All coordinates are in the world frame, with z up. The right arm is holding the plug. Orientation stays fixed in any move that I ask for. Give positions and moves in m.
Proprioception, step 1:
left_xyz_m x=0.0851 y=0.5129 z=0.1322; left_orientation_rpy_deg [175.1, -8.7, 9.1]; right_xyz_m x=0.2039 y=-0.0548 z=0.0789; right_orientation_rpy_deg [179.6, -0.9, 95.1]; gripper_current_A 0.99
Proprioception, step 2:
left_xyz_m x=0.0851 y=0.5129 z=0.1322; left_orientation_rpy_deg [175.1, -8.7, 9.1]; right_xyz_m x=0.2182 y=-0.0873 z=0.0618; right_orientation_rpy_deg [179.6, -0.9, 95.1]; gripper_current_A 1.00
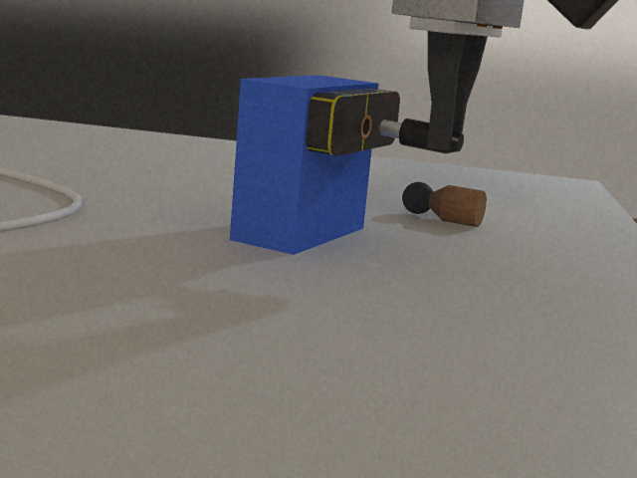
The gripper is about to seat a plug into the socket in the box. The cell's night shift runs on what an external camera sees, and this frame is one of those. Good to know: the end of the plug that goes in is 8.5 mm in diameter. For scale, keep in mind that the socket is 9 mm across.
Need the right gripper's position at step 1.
x=0.2039 y=-0.0548 z=0.0789
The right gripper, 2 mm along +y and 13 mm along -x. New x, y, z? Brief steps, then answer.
Now at x=0.2182 y=-0.0873 z=0.0618
Move by x=-0.0130 y=0.0020 z=0.0000
x: 0.2182 - 0.0130 = 0.2052
y: -0.0873 + 0.0020 = -0.0853
z: 0.0618 + 0.0000 = 0.0618
=> x=0.2052 y=-0.0853 z=0.0618
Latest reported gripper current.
1.00 A
